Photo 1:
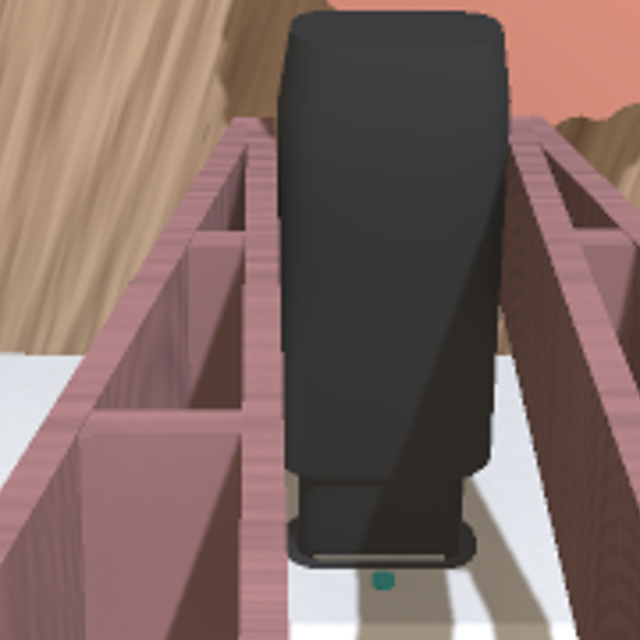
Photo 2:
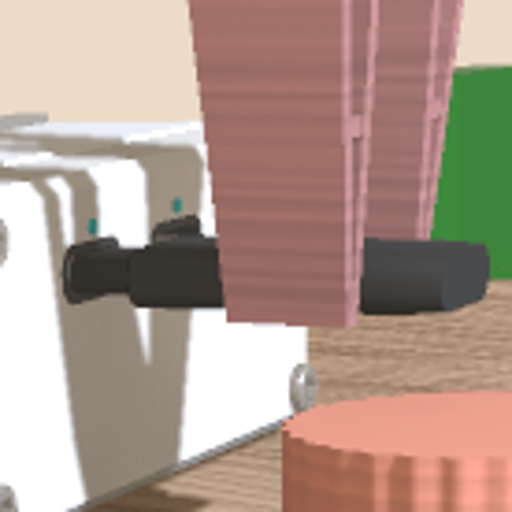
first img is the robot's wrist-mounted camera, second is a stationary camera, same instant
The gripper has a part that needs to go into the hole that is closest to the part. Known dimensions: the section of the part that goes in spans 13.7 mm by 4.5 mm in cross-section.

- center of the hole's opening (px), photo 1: (378, 540)
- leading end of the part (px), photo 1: (378, 539)
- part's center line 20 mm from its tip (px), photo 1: (386, 331)
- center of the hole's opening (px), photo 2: (92, 269)
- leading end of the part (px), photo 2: (93, 270)
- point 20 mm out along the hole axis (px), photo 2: (245, 273)
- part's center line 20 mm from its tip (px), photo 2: (247, 273)
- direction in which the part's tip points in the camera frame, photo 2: [-0.85, -0.09, 0.52]
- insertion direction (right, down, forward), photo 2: [-0.85, -0.09, 0.52]
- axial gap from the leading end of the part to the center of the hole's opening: 0.2 mm
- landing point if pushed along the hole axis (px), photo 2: (92, 270)
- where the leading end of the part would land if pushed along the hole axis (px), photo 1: (378, 540)
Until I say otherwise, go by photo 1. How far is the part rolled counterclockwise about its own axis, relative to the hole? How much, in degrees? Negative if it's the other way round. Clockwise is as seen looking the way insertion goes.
0
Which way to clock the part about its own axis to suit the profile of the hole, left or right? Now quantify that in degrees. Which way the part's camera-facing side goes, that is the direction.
0°
